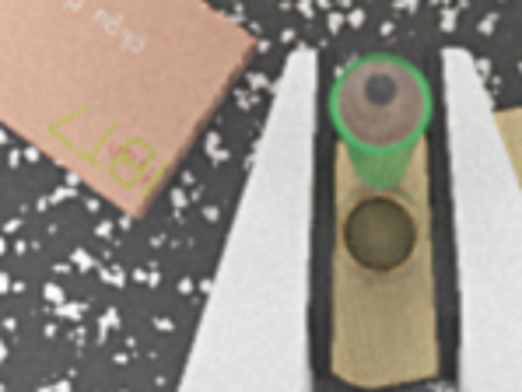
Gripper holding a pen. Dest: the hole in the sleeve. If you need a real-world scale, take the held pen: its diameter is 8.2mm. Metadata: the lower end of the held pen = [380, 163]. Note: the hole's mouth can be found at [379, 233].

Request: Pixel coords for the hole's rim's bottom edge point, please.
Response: [380, 271]

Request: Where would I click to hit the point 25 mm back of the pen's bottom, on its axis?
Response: [380, 155]

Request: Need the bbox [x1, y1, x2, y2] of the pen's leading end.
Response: [359, 142, 400, 184]

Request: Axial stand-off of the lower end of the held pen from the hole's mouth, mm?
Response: Hard to tell from nearly end-on: roughly 0 to 10 mm. A side view would help.

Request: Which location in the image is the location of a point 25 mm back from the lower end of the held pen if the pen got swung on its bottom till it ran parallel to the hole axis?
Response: [380, 154]

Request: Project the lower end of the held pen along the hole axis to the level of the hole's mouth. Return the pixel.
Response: [380, 163]

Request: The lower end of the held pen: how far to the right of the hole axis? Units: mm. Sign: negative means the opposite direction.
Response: 0.3

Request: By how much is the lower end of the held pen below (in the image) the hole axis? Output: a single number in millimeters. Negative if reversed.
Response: -10.3

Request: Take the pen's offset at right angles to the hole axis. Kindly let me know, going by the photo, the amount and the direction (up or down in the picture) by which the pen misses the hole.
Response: Up, 10.3 mm

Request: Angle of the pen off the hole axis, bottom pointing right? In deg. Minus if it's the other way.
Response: 0
